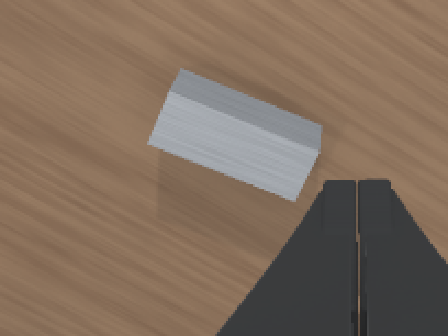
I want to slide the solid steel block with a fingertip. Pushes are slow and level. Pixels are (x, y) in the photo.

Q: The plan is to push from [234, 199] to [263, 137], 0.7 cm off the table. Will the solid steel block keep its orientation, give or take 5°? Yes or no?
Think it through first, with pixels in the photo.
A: In the photo, it goes mostly up.
The center of mass is at [237, 134]. Projected to the push's height, it's at [238, 129].
The push's line passes right of the center of mass.
Pushing up, right of the center of mass, turns it counterclockwise.
Answer: No
